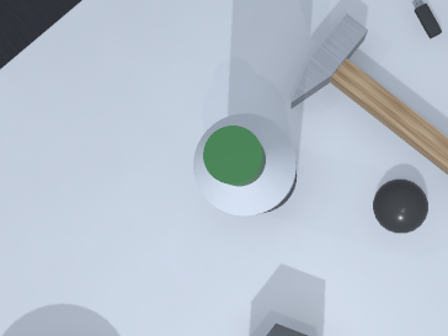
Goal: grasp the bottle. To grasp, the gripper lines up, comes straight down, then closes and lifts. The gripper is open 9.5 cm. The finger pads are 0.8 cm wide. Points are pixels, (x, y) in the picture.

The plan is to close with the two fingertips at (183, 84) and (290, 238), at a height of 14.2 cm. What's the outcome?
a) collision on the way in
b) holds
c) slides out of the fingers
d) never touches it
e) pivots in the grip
b
